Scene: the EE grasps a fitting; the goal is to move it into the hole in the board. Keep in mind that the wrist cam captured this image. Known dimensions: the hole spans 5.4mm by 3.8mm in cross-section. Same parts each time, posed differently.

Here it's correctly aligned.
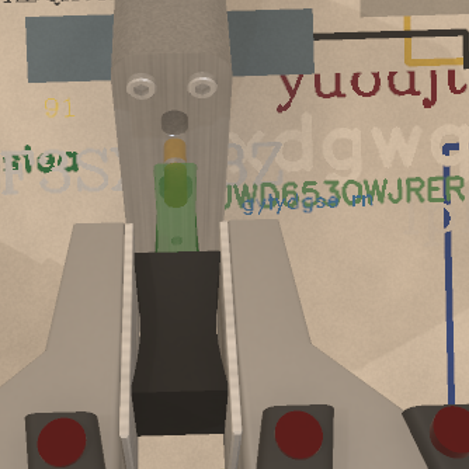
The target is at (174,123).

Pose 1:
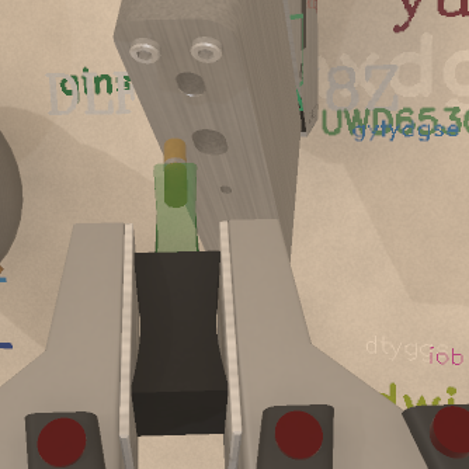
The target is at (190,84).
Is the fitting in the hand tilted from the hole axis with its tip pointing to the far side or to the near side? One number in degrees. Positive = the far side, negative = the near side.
10
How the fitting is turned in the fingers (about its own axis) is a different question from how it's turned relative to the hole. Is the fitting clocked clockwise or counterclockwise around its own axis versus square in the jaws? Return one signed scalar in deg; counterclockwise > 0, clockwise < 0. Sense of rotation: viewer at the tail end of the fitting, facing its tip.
0
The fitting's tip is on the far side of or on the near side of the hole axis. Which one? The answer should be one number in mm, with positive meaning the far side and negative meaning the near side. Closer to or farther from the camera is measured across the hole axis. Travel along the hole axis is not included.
6
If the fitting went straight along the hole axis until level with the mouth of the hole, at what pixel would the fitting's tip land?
(182,105)

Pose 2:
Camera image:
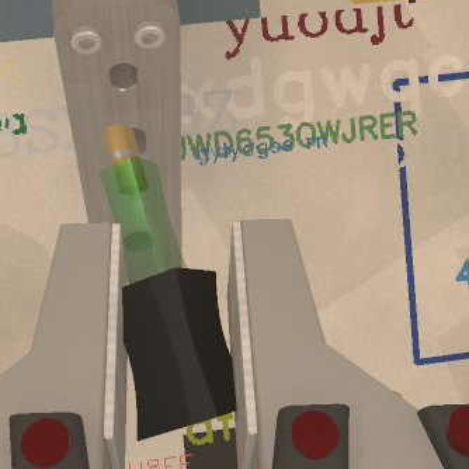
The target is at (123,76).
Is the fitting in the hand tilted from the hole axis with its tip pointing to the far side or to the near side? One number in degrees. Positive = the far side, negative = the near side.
-18
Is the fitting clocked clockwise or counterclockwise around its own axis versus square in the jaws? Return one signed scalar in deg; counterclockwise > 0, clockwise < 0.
26
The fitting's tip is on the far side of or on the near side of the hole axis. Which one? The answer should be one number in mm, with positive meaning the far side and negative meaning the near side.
0
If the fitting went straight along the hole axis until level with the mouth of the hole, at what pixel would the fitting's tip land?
(113,78)

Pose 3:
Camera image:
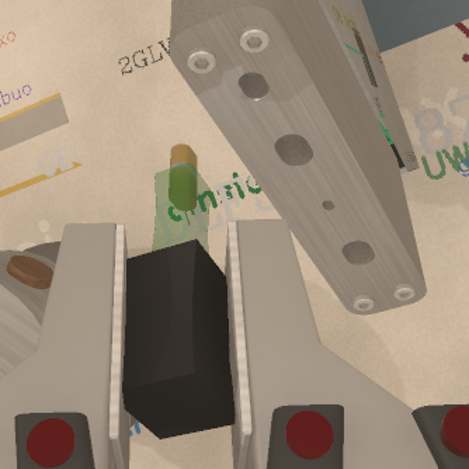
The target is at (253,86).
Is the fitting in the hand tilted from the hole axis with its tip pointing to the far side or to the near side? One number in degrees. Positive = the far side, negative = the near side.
0
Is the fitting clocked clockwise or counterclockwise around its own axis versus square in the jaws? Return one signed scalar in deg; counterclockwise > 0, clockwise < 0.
26
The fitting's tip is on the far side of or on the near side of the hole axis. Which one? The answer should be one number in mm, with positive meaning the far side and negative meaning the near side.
3
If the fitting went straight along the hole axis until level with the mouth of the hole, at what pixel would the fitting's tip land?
(185,104)

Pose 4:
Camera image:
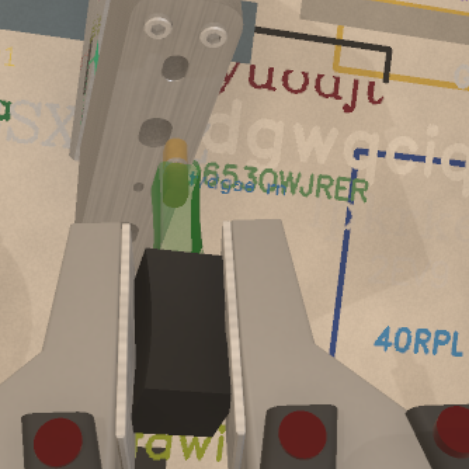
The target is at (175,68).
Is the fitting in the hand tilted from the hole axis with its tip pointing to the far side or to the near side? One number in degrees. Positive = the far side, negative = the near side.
0
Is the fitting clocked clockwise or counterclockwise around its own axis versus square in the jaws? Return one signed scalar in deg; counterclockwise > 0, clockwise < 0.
-13
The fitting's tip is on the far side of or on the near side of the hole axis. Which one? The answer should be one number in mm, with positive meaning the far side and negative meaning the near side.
0
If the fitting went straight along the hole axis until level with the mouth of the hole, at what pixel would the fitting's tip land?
(173,68)

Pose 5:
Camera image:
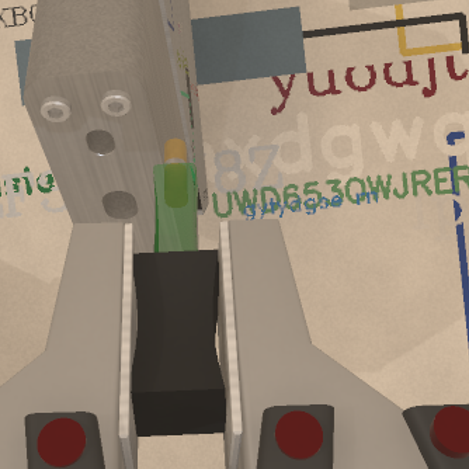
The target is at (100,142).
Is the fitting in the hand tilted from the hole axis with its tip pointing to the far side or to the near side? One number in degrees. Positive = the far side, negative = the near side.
0
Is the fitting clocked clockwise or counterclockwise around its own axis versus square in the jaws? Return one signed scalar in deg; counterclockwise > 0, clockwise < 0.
3
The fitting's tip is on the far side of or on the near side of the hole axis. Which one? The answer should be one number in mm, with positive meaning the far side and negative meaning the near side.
-2
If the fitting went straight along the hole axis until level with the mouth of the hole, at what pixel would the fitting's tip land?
(175,136)

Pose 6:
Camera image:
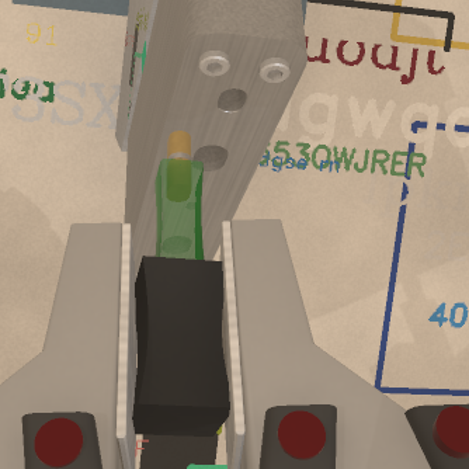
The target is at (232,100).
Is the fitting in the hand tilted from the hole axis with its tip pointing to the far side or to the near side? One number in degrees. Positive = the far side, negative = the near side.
0
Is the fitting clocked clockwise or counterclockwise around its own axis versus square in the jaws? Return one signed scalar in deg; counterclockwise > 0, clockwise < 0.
-10
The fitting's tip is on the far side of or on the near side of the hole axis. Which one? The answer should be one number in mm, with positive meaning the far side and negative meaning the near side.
1
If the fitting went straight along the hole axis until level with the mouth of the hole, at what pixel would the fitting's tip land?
(179,104)

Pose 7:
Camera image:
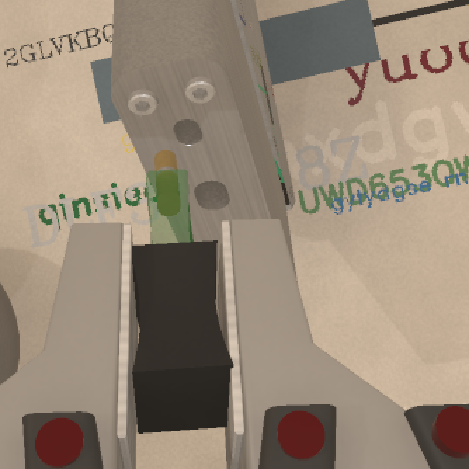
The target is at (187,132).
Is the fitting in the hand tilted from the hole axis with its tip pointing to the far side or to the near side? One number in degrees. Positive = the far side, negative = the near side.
6
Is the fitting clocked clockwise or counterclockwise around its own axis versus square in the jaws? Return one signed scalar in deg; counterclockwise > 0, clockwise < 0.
0
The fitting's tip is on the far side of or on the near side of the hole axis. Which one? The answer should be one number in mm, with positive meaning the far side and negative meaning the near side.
1
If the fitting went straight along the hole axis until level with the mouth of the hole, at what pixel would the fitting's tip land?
(164,137)
